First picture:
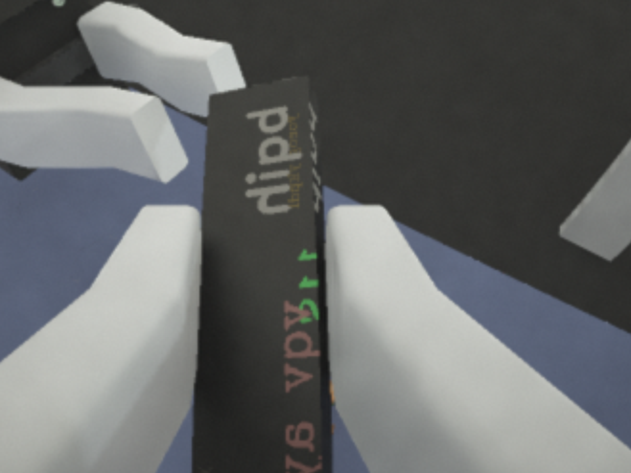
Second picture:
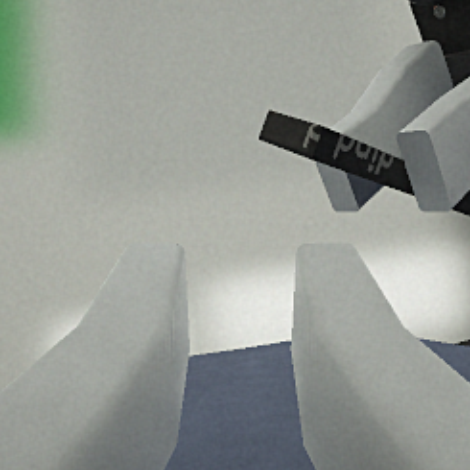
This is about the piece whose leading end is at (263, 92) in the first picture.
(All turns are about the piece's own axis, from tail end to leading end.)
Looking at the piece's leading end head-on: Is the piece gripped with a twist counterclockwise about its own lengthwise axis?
No
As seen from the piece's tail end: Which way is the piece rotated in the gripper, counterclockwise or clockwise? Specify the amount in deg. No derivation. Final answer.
Counterclockwise, 18°
